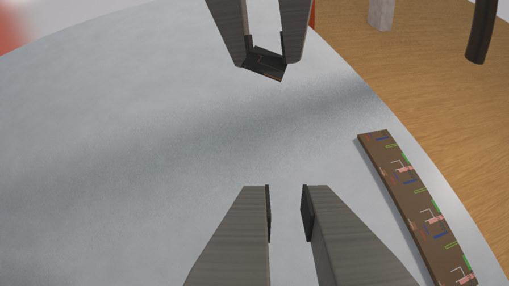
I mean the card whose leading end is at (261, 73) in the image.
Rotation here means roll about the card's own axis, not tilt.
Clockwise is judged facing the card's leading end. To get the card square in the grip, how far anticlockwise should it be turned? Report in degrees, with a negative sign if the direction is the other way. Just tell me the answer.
27
